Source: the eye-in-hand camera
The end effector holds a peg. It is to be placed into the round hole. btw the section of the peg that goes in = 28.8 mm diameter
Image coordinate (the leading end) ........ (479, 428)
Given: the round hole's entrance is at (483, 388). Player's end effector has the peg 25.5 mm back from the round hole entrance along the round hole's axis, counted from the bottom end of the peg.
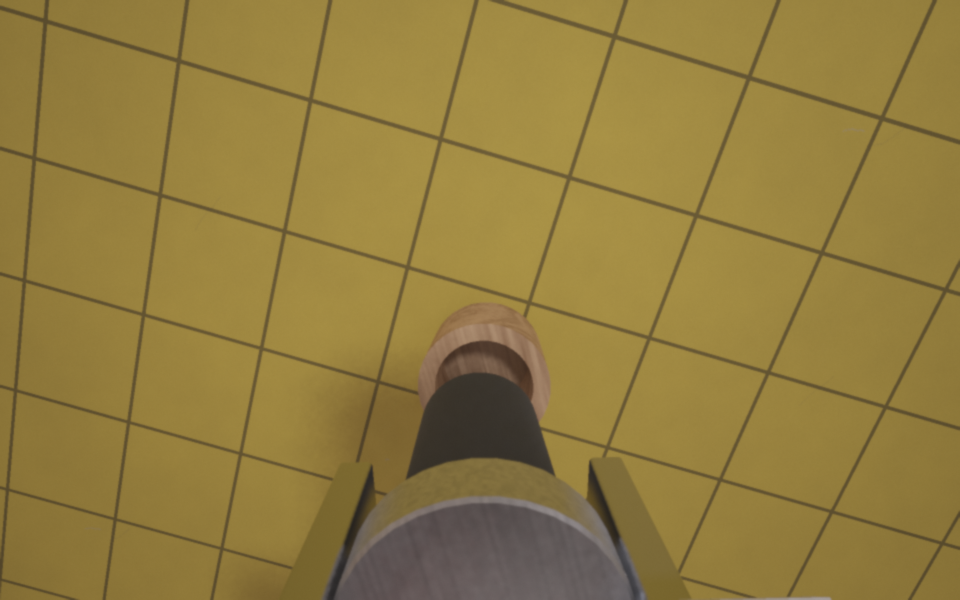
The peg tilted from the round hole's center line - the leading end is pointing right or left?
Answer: left
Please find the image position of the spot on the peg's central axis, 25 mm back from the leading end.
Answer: (480, 485)
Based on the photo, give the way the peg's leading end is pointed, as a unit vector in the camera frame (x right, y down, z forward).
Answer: [-0.01, -0.17, 0.99]
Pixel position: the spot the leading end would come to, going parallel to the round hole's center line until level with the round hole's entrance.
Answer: (482, 387)
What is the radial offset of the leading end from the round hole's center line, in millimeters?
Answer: 0.4
